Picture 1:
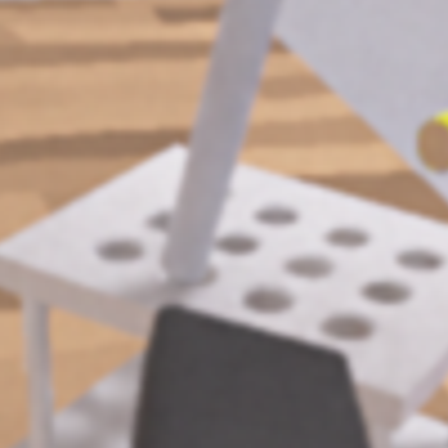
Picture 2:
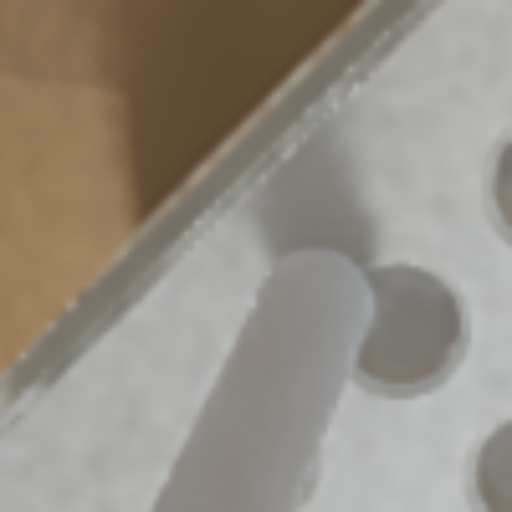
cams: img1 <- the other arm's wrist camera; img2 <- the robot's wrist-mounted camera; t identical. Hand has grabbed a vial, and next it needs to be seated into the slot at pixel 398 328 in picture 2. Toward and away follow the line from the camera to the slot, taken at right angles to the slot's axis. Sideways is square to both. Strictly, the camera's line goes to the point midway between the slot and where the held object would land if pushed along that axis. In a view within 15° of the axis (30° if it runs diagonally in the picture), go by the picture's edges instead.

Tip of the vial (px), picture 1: (181, 270)
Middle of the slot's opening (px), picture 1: (191, 272)
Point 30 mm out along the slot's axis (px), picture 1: (197, 107)
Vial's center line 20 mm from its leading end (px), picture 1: (210, 163)
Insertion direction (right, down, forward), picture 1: [-0.07, 0.79, 0.61]
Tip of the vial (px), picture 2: (320, 296)
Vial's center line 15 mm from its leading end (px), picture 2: (277, 391)
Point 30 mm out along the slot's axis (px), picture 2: (345, 449)
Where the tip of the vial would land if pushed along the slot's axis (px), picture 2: (326, 284)
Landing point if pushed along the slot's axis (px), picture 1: (181, 288)
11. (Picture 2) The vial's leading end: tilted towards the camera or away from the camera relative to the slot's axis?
Towards
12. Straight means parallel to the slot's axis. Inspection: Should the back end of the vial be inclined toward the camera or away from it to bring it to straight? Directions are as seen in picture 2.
The back end should be inclined 12° toward the camera.
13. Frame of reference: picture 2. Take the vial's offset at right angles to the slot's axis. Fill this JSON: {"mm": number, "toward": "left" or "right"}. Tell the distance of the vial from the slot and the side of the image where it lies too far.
{"mm": 6, "toward": "left"}
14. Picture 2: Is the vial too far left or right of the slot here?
left
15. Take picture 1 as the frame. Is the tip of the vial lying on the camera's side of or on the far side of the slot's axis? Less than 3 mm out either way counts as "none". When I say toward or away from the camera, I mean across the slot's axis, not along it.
Camera's side
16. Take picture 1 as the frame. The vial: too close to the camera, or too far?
Too close
